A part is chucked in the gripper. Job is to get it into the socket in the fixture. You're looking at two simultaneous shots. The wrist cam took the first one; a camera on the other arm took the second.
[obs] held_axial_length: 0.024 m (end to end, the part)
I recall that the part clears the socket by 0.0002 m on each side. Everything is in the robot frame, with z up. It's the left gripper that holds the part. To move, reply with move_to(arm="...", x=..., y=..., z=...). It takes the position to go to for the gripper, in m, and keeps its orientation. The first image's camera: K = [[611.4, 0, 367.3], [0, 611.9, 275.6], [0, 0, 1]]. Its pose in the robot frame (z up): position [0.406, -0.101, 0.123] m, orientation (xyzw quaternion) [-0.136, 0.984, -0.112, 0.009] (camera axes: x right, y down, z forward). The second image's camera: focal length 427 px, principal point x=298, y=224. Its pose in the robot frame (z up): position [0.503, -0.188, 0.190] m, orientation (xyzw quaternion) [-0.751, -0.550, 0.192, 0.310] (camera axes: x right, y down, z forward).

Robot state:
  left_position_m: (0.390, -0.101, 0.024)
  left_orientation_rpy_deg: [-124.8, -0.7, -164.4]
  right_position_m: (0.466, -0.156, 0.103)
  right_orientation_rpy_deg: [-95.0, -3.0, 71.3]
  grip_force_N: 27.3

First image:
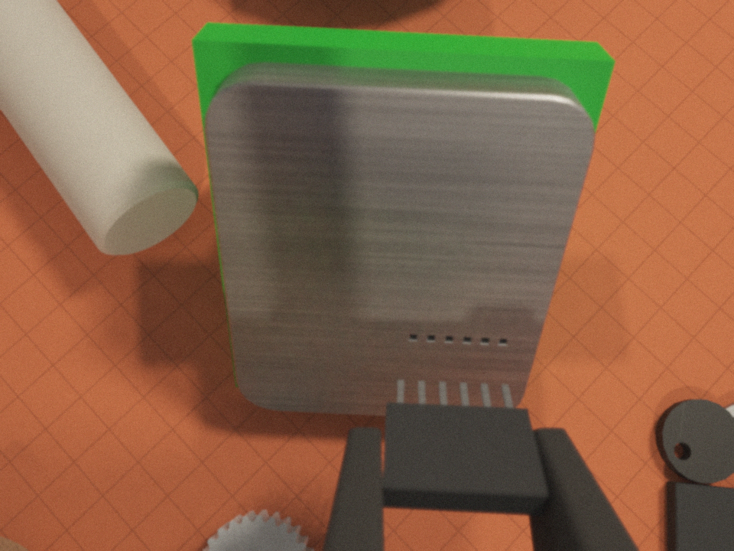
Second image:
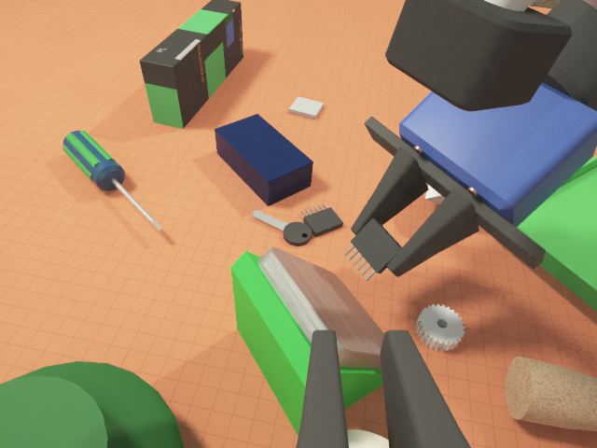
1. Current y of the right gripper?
-0.156
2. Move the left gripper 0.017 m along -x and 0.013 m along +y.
move_to(arm="left", x=0.373, y=-0.088, z=0.024)
